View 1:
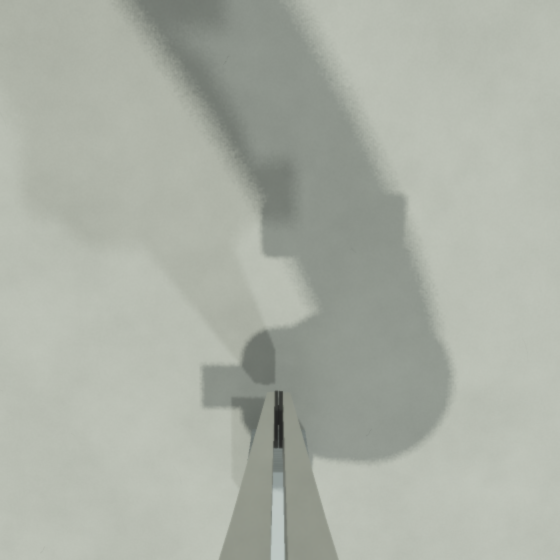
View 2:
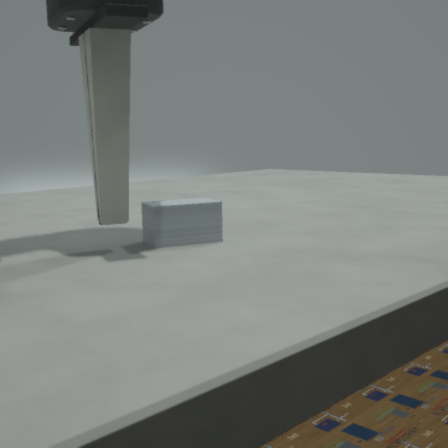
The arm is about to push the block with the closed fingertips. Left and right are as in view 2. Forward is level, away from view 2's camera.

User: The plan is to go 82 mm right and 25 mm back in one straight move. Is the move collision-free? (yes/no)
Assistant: no
